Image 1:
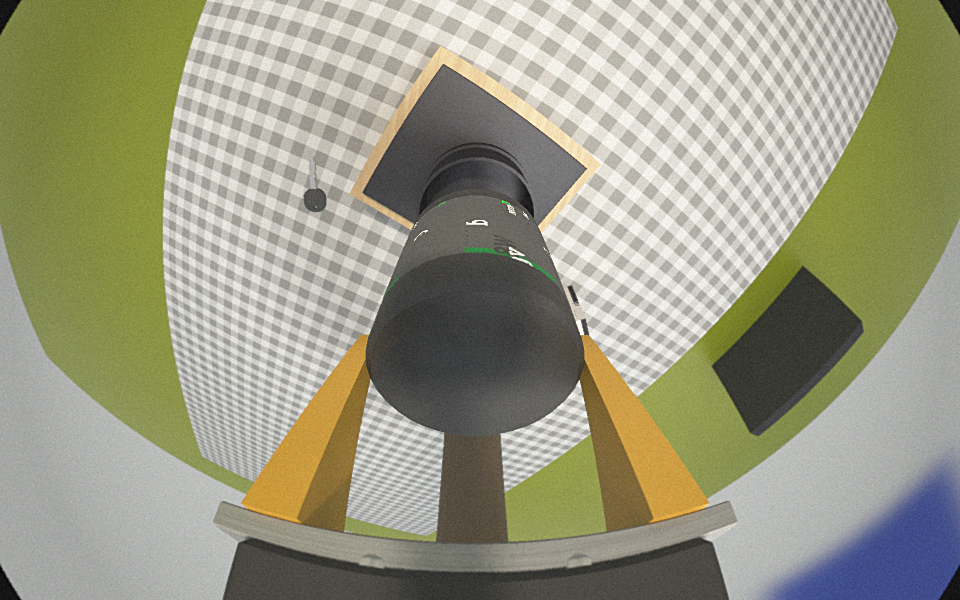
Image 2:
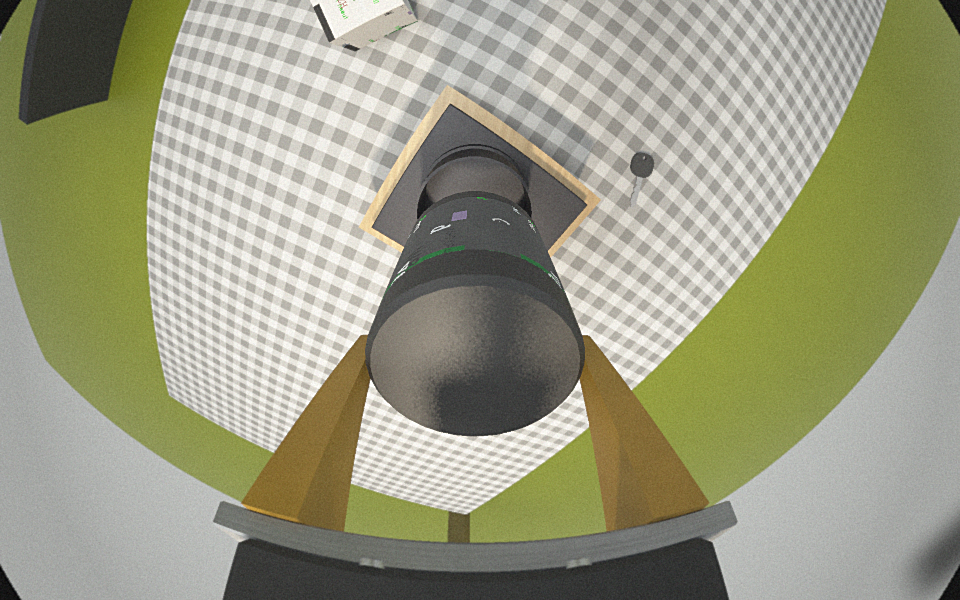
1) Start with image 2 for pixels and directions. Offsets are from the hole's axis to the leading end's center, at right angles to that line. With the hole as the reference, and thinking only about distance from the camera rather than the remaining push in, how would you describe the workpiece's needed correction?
Closer to the camera
